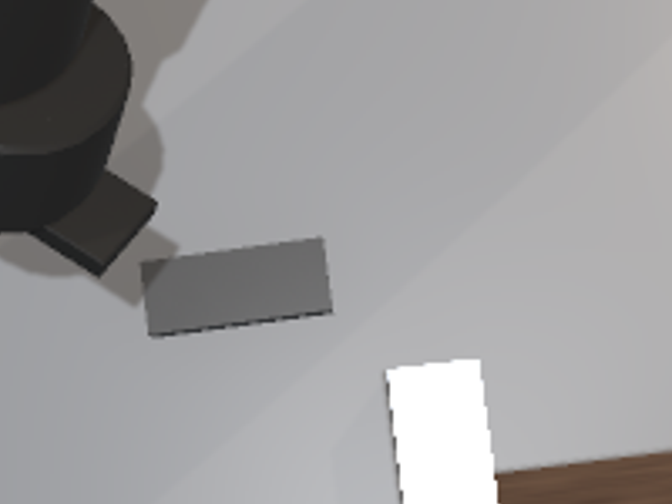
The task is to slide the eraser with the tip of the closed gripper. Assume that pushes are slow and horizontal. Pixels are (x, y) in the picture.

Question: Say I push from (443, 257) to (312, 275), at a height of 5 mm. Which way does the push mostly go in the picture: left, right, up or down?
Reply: left

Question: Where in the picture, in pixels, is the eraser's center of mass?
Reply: (237, 287)

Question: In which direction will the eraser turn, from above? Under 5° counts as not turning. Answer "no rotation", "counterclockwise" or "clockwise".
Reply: no rotation
